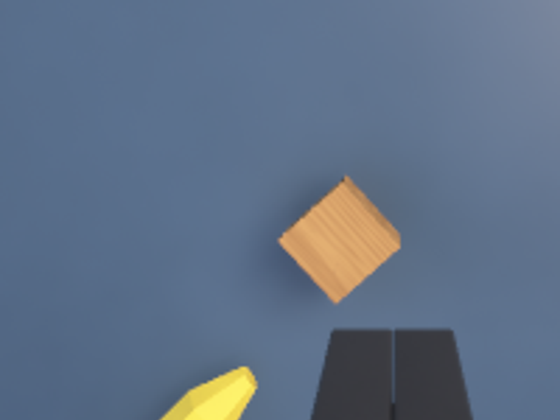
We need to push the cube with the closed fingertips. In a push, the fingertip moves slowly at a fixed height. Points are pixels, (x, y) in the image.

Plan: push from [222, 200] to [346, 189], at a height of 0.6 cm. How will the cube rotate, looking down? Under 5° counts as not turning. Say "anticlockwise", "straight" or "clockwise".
clockwise
